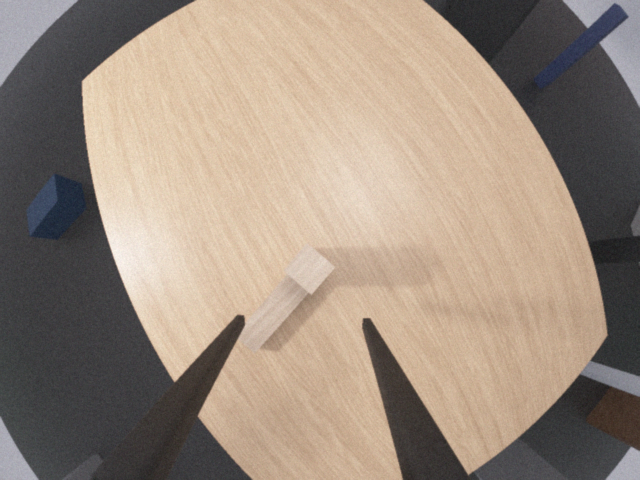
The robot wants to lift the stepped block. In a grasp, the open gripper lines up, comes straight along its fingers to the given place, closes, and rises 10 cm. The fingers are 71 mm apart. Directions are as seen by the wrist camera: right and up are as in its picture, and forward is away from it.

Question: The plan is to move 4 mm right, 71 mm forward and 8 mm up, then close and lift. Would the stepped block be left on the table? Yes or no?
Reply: Yes

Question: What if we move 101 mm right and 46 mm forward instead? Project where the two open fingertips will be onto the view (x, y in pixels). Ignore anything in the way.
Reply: (390, 302) and (468, 298)

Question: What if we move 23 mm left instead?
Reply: (210, 317) and (323, 323)

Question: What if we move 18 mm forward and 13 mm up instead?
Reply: (251, 294) and (358, 296)

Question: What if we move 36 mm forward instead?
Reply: (257, 305) and (354, 308)

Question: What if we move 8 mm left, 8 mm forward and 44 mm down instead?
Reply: (241, 375) and (345, 380)

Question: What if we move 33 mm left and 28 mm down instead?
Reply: (201, 355) and (308, 364)

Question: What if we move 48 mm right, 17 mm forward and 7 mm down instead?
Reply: (323, 324) and (424, 321)

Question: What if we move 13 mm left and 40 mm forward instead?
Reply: (243, 303) and (336, 306)
